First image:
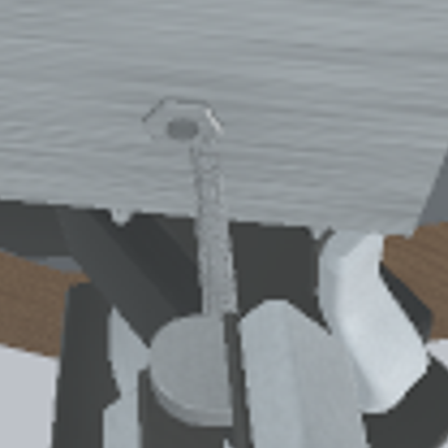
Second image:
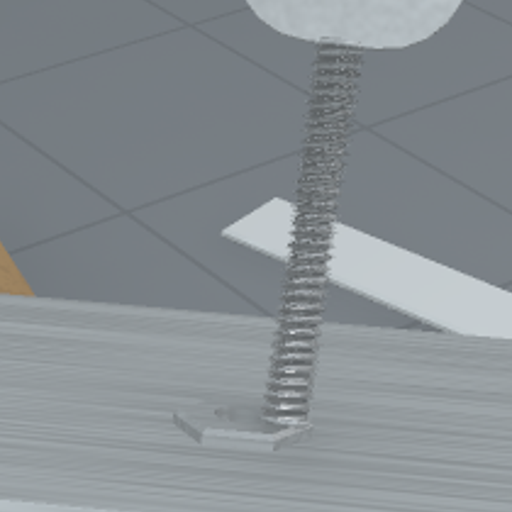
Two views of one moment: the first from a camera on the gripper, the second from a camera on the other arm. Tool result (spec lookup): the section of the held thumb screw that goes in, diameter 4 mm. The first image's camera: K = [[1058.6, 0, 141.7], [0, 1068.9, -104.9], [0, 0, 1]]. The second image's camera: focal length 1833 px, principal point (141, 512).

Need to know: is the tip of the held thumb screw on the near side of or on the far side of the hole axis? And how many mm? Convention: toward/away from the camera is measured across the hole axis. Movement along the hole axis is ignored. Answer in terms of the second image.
Near side, 3 mm
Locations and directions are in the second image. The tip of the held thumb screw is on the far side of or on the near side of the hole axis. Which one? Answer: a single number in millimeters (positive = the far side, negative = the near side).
-3
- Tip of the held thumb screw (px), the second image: (284, 423)
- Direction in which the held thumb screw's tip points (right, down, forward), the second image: [-0.13, 0.98, 0.18]
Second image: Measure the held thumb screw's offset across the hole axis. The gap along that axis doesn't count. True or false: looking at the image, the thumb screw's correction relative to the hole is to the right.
False
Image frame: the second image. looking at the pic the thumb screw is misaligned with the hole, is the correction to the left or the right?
to the left
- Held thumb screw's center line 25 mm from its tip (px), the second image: (334, 85)
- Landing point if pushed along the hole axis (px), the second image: (283, 429)
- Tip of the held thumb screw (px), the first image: (204, 148)
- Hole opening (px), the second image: (243, 414)
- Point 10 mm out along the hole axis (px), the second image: (253, 287)
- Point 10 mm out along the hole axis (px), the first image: (180, 193)
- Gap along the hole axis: 0 mm
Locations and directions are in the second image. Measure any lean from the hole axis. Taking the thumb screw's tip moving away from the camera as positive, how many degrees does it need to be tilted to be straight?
10°
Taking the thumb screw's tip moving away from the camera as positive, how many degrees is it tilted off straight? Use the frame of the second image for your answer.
-10°
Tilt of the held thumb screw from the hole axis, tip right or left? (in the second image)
Left
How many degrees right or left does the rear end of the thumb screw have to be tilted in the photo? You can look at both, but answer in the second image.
4° left.
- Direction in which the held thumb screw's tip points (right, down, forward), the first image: [-0.02, -0.48, 0.88]
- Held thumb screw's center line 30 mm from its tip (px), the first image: (223, 338)
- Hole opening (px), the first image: (182, 129)
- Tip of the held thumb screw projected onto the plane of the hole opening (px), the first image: (204, 145)
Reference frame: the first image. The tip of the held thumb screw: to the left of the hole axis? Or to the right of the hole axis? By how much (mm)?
Right, 3 mm
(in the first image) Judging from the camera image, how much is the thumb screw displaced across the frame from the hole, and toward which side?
3 mm toward the right
